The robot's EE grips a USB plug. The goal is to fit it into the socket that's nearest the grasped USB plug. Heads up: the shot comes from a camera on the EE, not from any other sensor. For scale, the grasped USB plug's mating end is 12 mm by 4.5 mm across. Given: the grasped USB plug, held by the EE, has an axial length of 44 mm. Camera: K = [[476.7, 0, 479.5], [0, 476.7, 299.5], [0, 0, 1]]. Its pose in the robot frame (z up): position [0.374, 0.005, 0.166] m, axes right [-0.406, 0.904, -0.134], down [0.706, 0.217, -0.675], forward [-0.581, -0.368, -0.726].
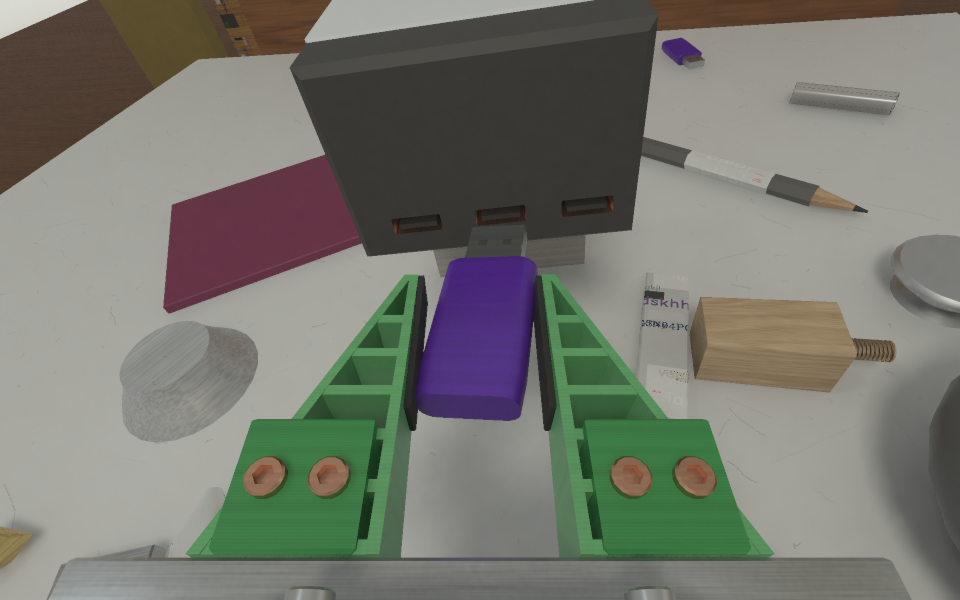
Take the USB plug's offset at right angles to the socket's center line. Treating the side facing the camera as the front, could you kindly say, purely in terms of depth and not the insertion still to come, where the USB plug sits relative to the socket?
In front of it

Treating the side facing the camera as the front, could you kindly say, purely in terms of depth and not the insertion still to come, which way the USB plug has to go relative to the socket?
Toward the back

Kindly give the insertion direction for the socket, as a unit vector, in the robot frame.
[-0.91, -0.40, 0.00]

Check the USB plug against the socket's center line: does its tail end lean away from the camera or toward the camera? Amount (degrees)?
Away, 1°

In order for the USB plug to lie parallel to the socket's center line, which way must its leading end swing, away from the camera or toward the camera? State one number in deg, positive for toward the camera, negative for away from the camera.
-1

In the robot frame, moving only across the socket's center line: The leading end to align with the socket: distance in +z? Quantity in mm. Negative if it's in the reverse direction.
-3.9

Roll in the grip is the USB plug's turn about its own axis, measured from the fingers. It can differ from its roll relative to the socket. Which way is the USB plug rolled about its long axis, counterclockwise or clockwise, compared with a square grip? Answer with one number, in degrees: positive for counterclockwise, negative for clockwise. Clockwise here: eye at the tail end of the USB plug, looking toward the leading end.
11

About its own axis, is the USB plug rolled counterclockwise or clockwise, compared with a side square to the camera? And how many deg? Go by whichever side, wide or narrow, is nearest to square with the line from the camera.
Counterclockwise, 17°

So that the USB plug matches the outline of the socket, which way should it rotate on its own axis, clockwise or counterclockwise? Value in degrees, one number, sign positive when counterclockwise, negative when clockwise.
-3

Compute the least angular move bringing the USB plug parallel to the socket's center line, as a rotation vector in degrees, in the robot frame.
[0, 0, 9]

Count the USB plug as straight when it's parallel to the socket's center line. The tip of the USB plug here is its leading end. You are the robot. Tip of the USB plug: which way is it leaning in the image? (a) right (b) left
a

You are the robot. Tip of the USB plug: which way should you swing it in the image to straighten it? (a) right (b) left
b

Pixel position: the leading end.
(499, 233)

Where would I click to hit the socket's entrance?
(500, 215)

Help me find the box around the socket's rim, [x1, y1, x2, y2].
[474, 204, 526, 225]

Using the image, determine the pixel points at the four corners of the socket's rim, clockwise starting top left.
(474, 210), (525, 204), (526, 220), (477, 225)

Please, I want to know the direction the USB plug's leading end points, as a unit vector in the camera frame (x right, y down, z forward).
[0.15, -0.74, 0.66]

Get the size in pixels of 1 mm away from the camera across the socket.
3.3

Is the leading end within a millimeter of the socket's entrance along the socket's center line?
No

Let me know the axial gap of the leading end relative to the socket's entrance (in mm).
11.5 mm

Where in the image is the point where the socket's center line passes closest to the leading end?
(501, 246)

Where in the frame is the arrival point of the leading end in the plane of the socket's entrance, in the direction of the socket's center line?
(498, 202)

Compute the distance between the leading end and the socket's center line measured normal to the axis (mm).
3.9 mm
